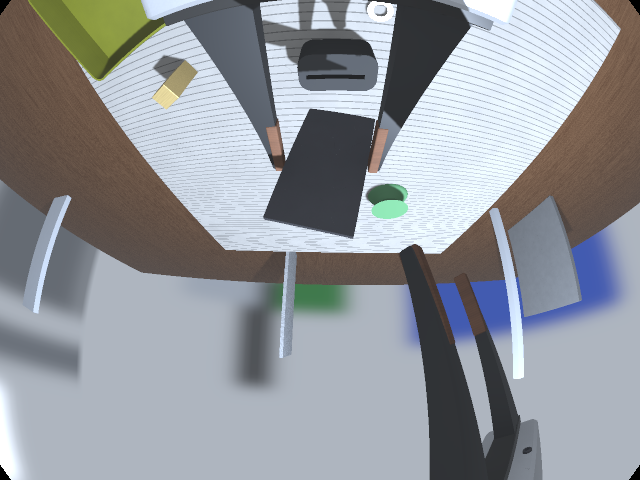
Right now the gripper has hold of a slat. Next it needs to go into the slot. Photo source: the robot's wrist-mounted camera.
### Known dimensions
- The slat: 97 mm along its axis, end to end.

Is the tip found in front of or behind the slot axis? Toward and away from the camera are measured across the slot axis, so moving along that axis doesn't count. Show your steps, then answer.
Tip at x=342, y=114, slot at x=335, y=76
Gap along the axis ≈ 50.8 mm
Pushed straight in, it lands at x=340, y=82
Its miss has a component of 5.6 px away from the viewer
Scale that way ≈ 0.93 px/mm
Offset = 5.6 / 0.93 = 6.0 mm
Answer: behind
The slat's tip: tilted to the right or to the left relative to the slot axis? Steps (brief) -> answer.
Tip at x=342, y=114
50 mm back along its center line: x=327, y=161
If it were straight, that would be at x=344, y=162
The difference has a component of 17.3 px to the left
At about 1.62 px/mm, that's 17.3 / 1.62 = 10.7 mm
Its tail end leans asin(10.7 / 50) = 12° that way, so its tip points to the right
Answer: right
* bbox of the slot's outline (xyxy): [305, 75, 364, 79]
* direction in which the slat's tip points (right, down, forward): [0.24, -0.90, 0.37]
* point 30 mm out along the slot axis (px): x=336, y=93
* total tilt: 12 degrees
